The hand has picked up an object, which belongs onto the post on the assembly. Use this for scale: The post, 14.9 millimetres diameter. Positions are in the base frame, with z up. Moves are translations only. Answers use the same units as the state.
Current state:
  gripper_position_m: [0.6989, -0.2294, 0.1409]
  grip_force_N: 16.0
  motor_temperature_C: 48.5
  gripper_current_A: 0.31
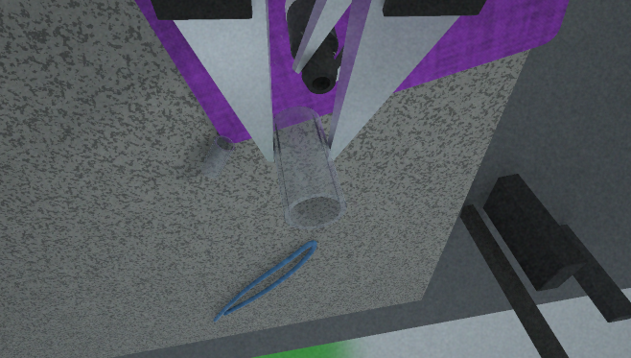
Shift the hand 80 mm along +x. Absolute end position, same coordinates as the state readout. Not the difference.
[0.7789, -0.2294, 0.1409]
